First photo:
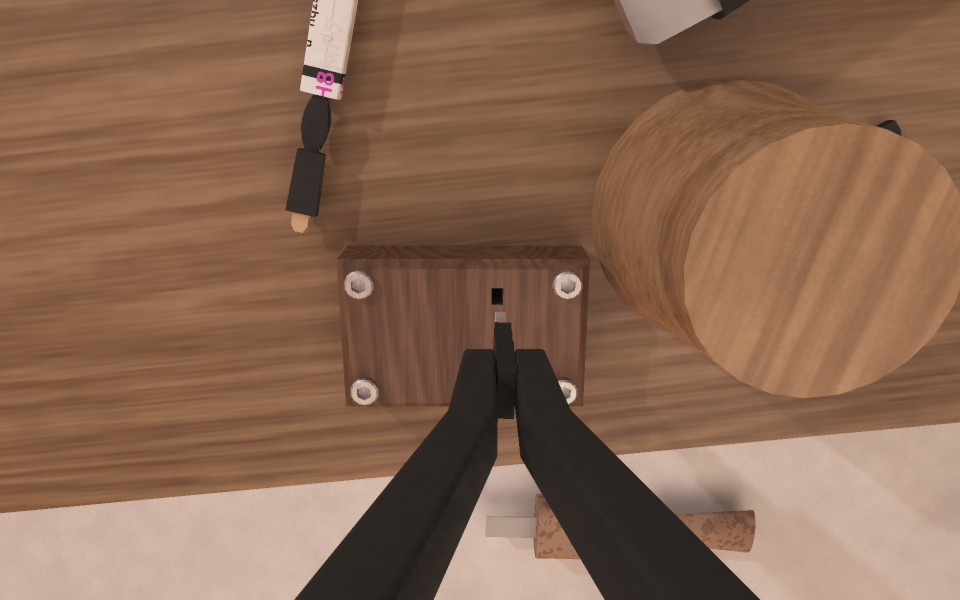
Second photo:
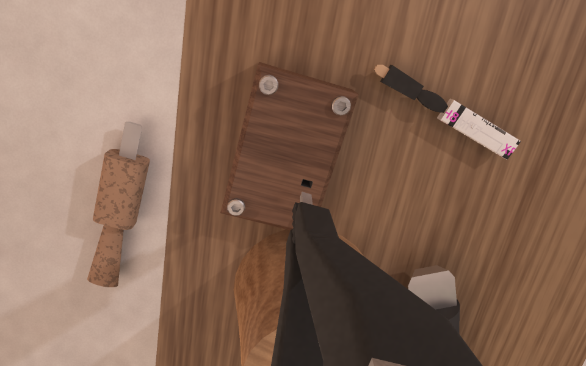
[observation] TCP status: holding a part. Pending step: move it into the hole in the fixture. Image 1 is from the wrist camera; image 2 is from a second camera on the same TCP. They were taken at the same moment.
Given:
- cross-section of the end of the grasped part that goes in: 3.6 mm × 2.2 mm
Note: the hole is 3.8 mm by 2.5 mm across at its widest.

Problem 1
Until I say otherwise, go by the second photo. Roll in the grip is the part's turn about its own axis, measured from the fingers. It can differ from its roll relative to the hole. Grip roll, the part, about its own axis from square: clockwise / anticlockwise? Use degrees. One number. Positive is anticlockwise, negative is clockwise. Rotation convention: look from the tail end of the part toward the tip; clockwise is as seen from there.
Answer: -2
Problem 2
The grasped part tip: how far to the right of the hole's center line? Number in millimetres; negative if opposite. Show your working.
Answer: Tip at [305, 195], hole at [306, 183]
Gap along the axis ≈ 12.8 mm
Pushed straight in, it lands at [303, 183]
Its miss has a component of 3.3 px to the left
Scale that way ≈ 2.57 px/mm
Offset = 3.3 / 2.57 = 1.3 mm
Final answer: -1.3
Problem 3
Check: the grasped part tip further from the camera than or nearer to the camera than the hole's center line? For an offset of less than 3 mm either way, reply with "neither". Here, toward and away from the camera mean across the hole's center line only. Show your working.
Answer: The second photo: tip at [305, 195], hole at [306, 183]
The first photo: tip at [499, 319], hole at [497, 296]
Let g be the gap along the axis, d the offset away from the second photo's camera, and s the offset to the right in the second photo
s ≈ -1.3 mm
In the second photo it looks 4.1 mm out along the axis: 0.35 g + 0.94 d + 0.01 s = 4.1
In the first photo it looks 5.0 mm out along the axis: 0.29 g - 0.36 d - 0.88 s = 5.0
Solving: g = 12.8 mm, d = -0.4 mm
Final answer: neither
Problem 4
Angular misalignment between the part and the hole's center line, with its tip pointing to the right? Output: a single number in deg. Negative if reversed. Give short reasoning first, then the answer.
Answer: Tip at [305, 195]
10 mm back along its center line: [306, 206]
If it were straight, that would be at [307, 206]
The difference has a component of 1.0 px to the left
At about 2.97 px/mm, that's 1.0 / 2.97 = 0.3 mm
Its tail end leans asin(0.3 / 10) = 2° that way, so its tip points to the right
Final answer: 2
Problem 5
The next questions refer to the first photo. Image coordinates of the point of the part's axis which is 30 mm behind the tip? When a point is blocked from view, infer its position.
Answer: [504, 379]
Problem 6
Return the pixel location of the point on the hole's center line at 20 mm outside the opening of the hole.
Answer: [499, 324]
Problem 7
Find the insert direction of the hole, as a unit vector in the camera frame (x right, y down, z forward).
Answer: [0.00, -0.29, 0.96]
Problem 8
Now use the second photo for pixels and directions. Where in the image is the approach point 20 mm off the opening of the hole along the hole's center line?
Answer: [310, 203]
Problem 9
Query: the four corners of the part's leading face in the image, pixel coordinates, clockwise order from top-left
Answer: [301, 191], [311, 194], [309, 199], [299, 196]
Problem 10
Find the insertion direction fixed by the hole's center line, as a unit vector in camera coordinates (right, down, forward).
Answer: [-0.04, -0.33, 0.94]
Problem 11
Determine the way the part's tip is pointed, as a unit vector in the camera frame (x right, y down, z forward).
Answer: [0.00, -0.33, 0.95]
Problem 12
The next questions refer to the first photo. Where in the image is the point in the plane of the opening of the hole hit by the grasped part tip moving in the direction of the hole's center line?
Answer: [498, 301]
